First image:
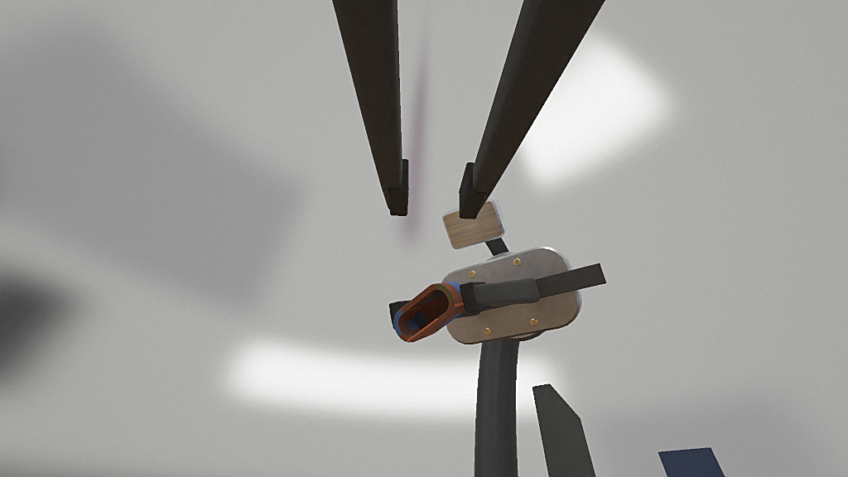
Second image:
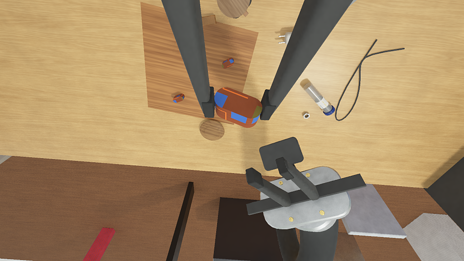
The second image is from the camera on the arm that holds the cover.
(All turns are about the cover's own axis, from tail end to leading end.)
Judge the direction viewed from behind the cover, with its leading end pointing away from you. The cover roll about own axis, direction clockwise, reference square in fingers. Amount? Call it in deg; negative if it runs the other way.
21.0
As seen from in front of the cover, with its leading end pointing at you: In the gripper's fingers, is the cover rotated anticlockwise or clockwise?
anticlockwise
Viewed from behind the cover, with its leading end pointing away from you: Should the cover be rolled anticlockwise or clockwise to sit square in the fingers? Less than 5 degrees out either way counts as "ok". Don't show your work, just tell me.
anticlockwise
